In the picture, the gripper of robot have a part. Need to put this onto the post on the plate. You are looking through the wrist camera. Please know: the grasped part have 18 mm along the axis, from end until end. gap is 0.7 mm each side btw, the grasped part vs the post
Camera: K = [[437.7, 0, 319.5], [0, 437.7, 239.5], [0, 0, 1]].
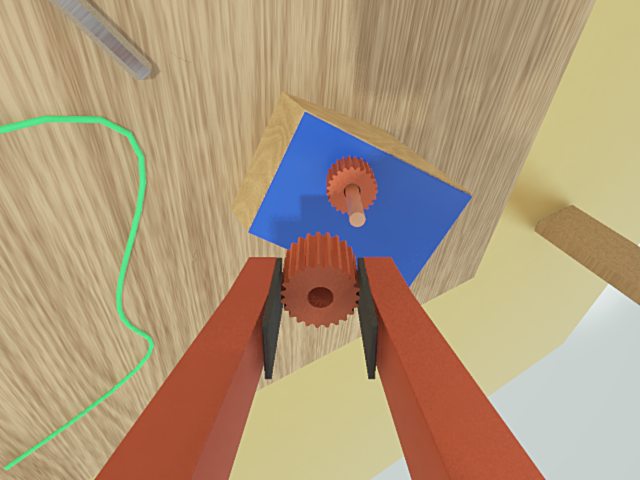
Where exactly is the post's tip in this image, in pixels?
[357, 219]

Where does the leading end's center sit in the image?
[319, 263]

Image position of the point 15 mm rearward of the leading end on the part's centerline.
[320, 291]

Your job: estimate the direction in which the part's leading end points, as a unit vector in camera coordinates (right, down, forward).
[-0.01, -0.51, 0.86]

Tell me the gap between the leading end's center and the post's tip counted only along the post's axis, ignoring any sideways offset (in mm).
32.2 mm

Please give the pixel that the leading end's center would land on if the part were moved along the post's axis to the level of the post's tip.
[319, 221]

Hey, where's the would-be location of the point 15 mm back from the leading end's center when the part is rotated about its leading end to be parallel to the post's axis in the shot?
[319, 288]

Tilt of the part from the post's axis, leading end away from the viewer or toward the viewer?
Toward

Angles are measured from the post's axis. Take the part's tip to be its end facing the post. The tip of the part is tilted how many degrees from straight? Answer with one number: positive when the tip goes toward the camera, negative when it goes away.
+3.9°
